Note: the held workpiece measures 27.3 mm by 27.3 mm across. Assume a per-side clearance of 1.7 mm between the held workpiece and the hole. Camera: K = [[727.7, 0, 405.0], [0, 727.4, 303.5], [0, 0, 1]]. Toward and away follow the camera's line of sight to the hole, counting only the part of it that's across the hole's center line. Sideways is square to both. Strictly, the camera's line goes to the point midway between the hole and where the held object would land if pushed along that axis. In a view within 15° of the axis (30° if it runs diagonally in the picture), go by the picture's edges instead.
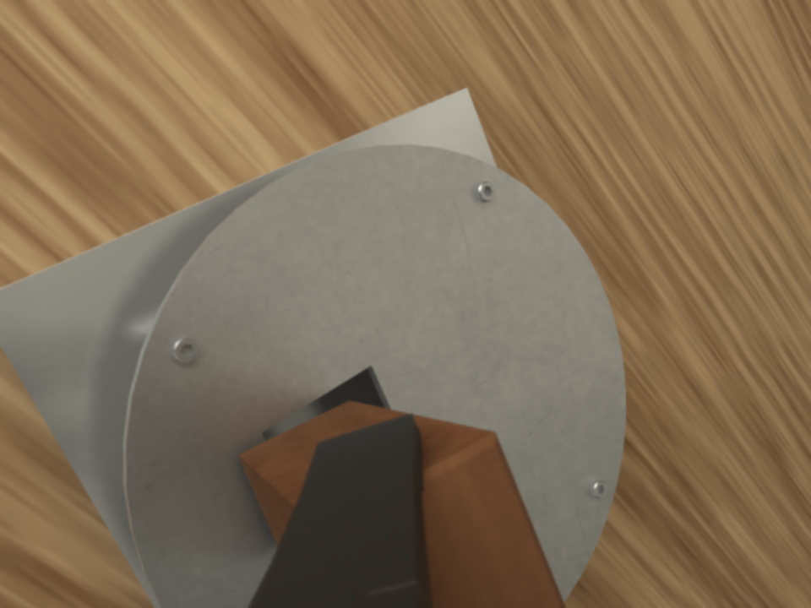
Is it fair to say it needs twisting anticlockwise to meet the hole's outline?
Yes
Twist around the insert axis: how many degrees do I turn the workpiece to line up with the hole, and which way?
5°, counterclockwise
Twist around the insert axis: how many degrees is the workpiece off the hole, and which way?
5°, clockwise
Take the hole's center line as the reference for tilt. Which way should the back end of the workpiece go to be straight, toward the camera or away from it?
Away from the camera, by 11°.
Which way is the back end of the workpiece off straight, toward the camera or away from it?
Toward the camera, by 11°.
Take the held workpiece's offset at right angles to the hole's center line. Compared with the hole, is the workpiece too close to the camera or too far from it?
Too close
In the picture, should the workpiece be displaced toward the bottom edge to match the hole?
No
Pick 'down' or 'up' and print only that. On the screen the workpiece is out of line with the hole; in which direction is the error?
down
